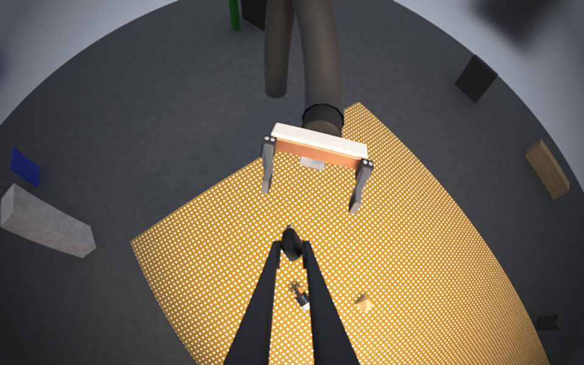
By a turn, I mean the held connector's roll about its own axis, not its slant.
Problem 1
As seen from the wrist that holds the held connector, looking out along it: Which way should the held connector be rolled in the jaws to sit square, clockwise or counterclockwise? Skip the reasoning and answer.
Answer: Clockwise
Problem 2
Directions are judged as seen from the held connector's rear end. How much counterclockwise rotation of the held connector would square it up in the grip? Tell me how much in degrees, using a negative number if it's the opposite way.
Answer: -31.3
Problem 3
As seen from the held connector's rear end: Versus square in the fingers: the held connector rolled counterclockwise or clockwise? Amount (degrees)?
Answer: Counterclockwise, 31.3 degrees
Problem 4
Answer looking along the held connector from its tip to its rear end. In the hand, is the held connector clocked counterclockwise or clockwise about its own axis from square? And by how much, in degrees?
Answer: Clockwise, 31.3 degrees
